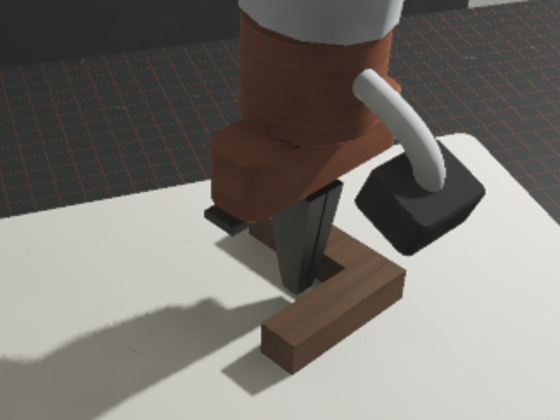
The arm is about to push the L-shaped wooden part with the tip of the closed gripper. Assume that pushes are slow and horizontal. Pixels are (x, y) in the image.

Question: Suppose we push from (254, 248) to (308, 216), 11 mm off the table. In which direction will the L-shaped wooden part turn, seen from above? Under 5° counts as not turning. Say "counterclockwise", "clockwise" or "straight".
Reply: clockwise
